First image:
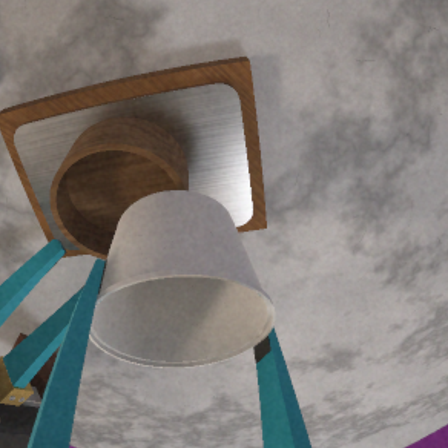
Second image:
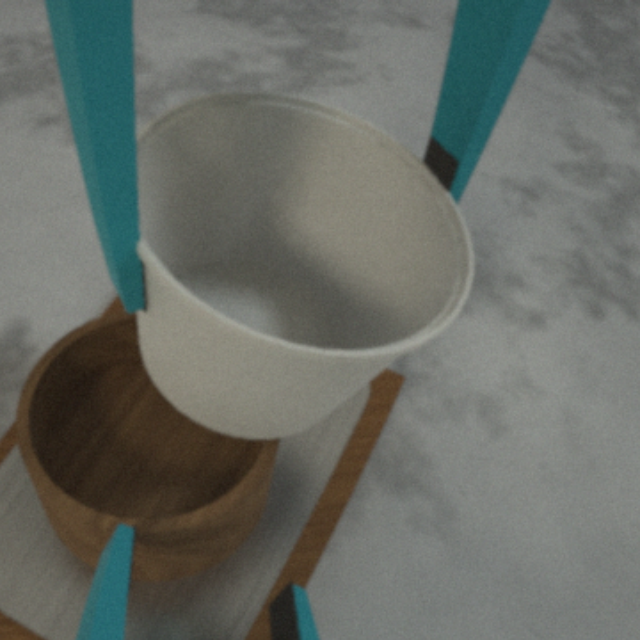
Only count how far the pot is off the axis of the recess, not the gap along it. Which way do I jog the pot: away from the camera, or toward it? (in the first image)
toward

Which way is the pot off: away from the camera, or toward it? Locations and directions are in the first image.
away

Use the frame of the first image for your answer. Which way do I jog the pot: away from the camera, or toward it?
toward

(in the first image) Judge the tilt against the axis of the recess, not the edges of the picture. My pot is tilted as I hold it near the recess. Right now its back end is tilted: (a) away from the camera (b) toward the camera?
a

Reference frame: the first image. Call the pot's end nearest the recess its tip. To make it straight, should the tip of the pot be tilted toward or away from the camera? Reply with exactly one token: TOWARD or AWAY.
AWAY

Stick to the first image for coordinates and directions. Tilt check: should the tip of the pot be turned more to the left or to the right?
right

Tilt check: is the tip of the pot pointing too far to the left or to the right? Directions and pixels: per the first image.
left

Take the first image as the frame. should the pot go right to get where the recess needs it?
no
